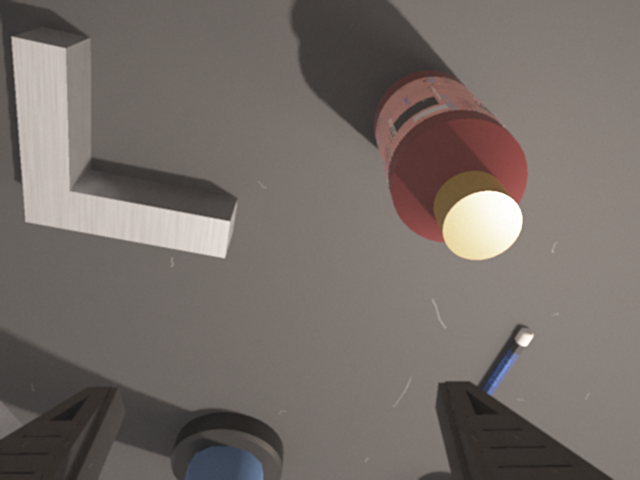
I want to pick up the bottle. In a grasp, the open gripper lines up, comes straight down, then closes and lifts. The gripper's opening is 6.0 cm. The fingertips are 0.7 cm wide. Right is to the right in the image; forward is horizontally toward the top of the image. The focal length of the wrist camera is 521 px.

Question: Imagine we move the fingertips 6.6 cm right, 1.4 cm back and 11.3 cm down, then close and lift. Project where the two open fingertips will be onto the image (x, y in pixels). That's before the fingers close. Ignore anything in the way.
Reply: (391, 205) and (545, 202)

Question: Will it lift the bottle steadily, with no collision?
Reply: Yes.

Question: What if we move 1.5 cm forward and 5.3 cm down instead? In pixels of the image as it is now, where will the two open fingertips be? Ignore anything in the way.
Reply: (178, 206) and (404, 202)

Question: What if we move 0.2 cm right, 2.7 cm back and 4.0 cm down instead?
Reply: (193, 358) and (404, 355)

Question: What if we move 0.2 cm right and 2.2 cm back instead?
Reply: (151, 472) and (434, 468)
